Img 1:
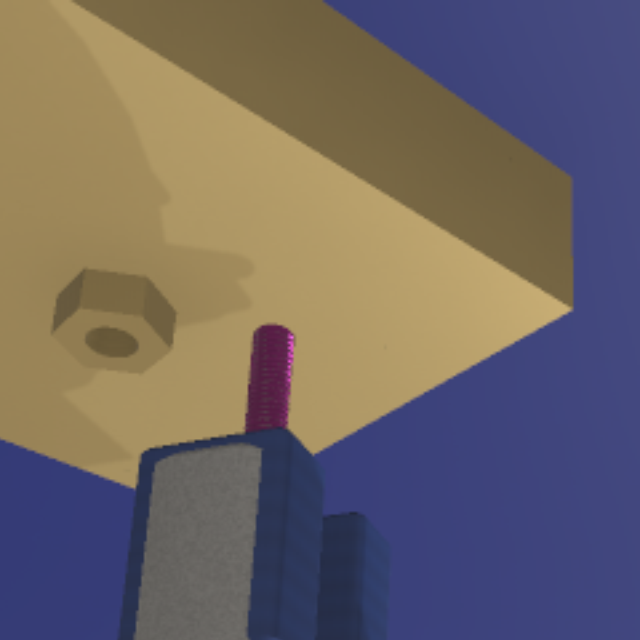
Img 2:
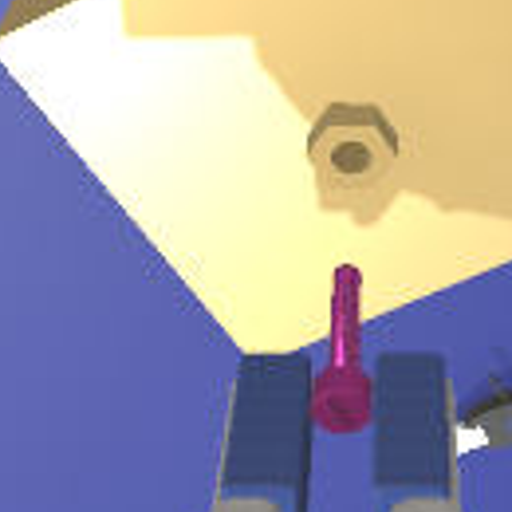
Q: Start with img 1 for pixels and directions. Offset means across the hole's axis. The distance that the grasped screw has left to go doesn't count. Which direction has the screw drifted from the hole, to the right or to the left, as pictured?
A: It has drifted to the right.
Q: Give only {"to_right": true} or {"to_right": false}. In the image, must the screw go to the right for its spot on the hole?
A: {"to_right": false}
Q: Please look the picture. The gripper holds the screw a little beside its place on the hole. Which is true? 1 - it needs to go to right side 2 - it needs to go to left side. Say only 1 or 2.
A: 2
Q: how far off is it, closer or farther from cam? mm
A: closer, 8.9 mm
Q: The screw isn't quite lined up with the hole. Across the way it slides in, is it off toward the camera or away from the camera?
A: toward
